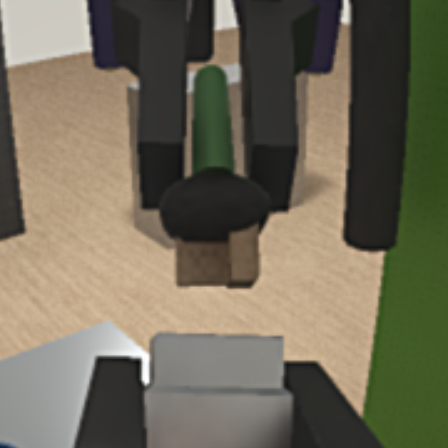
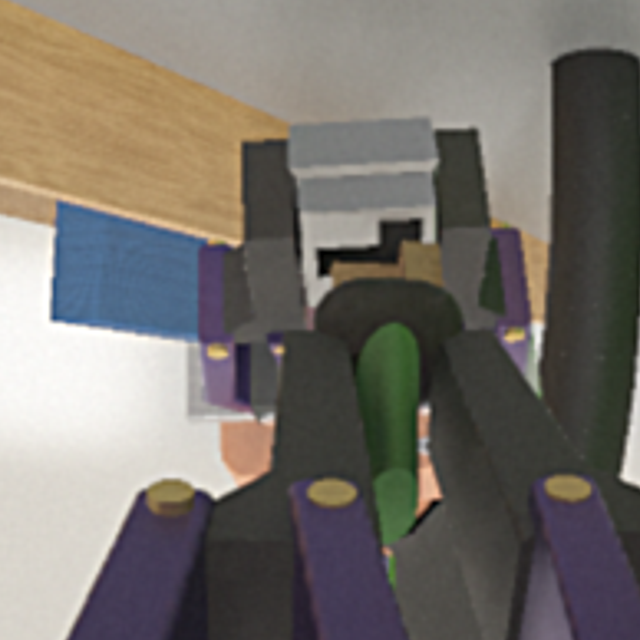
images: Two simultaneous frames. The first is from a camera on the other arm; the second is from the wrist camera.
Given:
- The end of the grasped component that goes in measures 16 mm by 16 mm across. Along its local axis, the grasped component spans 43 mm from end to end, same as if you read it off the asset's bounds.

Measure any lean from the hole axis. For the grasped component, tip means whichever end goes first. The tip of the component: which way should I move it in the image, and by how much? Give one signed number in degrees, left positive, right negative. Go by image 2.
2°

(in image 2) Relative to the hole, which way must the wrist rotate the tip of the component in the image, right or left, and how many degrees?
Left, 2 degrees

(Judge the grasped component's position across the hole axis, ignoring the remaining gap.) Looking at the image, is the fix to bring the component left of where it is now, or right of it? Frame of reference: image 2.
The fix is to bring it left.

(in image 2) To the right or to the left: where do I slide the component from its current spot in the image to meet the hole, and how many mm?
To the left, 1.9 mm

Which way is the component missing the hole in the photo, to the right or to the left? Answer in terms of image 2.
It's missing it to the right.

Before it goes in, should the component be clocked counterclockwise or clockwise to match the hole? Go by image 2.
counterclockwise

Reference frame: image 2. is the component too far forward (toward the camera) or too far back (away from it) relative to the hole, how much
too far forward, 6.9 mm

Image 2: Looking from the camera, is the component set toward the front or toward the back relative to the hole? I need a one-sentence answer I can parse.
It is set toward the front.

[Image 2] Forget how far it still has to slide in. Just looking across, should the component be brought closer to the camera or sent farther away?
farther away
